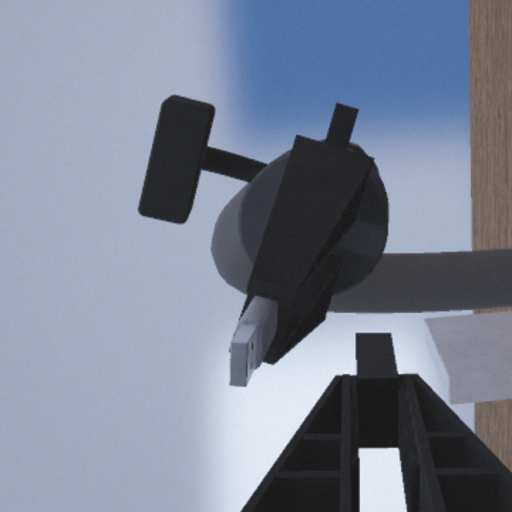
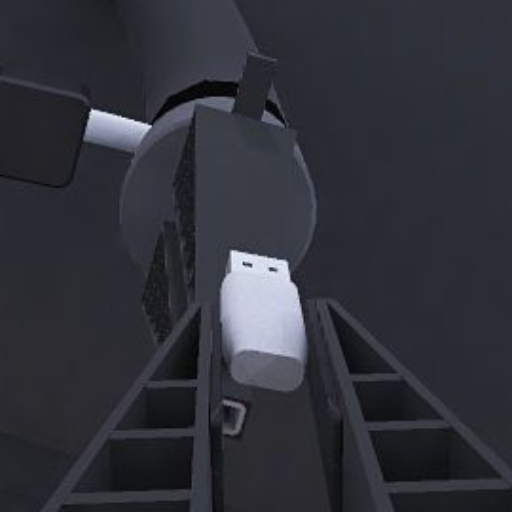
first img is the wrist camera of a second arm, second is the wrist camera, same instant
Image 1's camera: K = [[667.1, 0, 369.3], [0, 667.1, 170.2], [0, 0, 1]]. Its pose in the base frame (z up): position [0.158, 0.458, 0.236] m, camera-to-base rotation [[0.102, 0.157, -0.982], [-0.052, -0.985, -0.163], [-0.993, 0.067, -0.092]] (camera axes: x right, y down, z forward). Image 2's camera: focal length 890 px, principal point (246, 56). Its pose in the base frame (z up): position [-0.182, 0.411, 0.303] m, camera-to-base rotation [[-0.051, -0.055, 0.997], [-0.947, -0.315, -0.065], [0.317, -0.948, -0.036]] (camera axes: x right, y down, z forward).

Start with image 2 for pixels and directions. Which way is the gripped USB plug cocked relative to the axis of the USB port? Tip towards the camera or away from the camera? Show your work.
If it were straight, the gripped USB plug would be seen about 20° from end-on
It's seen about 24° from end-on
Its rear end leans 24 - 20 = 4° away from the camera, so its tip points towards the camera
Answer: Towards
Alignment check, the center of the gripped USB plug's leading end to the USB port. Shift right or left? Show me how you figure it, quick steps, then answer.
Tip at (256, 265), USB port at (209, 412)
Gap along the axis ≈ 1.9 mm
Pushed straight in, it lands at (256, 262)
Its miss has a component of 51.9 px right
Scale that way ≈ 4.8 px/mm
Offset = 51.9 / 4.8 = 10.8 mm
Answer: Left
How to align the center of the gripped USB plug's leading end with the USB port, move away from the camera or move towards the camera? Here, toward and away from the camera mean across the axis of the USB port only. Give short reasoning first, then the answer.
Image 2: tip at (256, 265), USB port at (209, 412)
Image 1: tip at (238, 364), USB port at (373, 363)
Let g be the gap along the axis, d the offset away from image 2's camera, and s the offset to the right in image 2
s ≈ 10.8 mm
In image 2 it looks -28.0 mm out along the axis: 0.48 g + 0.88 d - 0.05 s = -28.0
In image 1 it looks 2.9 mm out along the axis: 0.43 g - 0.34 d - 0.83 s = 2.9
Solving: g = 2.0 mm, d = -32.3 mm
Answer: Away
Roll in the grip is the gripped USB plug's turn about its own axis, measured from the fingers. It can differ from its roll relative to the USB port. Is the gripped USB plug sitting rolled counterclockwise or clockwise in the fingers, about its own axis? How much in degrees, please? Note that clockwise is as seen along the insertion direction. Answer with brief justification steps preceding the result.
Across its tip, its midline runs from (227, 259) to (285, 271)
Square in the fingers, that would run from (227, 266) to (285, 264)
So it's rolled about 13° clockwise
Answer: 13° clockwise
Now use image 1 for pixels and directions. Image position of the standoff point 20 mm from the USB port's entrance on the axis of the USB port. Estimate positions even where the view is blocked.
(370, 331)
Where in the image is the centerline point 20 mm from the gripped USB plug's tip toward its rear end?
(254, 334)
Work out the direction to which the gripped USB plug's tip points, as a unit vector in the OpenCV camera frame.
[-0.03, 0.14, -0.99]
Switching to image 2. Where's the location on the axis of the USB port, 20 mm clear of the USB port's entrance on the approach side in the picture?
(207, 467)
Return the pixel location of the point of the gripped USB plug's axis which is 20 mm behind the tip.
(261, 311)
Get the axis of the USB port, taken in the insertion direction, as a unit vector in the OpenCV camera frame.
[-0.03, -0.12, 0.99]
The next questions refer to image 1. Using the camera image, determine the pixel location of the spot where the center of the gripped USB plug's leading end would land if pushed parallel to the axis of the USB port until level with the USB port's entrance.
(237, 368)
